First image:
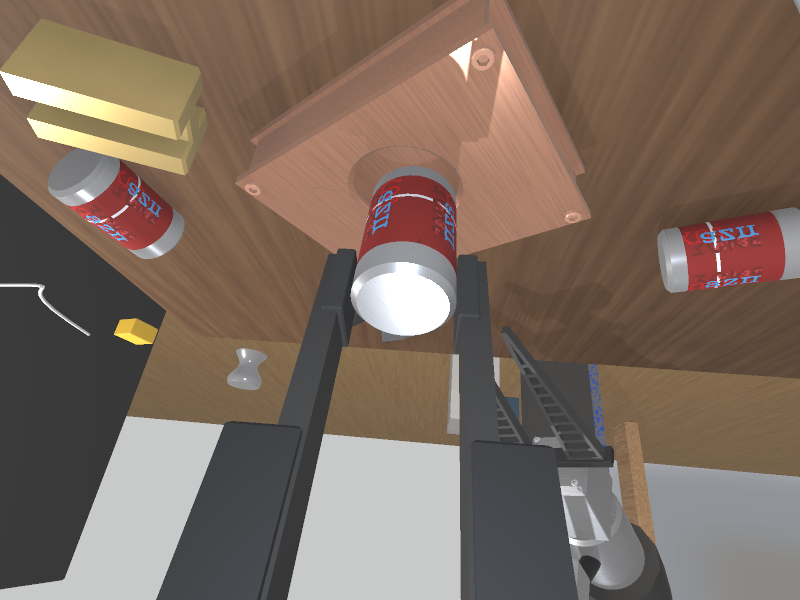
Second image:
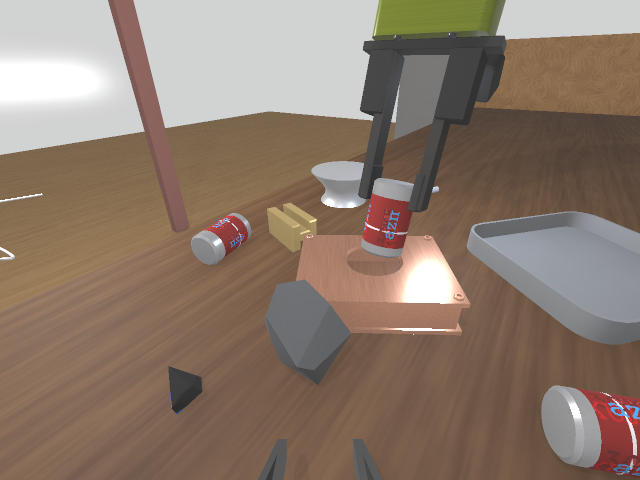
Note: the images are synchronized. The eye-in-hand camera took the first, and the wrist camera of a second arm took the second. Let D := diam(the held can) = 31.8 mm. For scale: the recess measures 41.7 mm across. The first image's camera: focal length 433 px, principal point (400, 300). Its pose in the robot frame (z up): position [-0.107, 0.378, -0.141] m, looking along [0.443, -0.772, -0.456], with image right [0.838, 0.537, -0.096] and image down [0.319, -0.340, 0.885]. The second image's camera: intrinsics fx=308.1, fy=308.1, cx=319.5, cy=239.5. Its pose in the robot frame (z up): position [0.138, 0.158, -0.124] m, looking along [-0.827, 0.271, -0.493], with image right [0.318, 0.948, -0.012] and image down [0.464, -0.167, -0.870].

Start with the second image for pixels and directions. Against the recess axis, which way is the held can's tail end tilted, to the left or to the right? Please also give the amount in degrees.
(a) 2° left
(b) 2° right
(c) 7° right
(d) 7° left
c
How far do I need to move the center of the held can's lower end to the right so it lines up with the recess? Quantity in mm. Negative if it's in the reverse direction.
-5.0
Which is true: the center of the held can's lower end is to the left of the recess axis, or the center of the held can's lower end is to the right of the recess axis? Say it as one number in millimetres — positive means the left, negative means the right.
-5.0
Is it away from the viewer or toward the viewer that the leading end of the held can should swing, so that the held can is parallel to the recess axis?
Away
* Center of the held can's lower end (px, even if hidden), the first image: (414, 201)
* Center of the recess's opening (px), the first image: (405, 190)
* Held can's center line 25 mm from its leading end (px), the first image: (409, 243)
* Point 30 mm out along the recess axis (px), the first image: (397, 254)
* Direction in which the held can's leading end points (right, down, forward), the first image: [0.09, -0.73, 0.68]
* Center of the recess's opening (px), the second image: (373, 258)
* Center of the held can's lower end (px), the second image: (380, 251)
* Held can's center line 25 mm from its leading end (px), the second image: (387, 220)
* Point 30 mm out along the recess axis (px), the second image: (376, 225)
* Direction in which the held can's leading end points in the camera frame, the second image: [-0.16, 0.94, 0.30]
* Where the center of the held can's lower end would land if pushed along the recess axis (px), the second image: (379, 259)
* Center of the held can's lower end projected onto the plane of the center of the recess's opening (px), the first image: (415, 186)
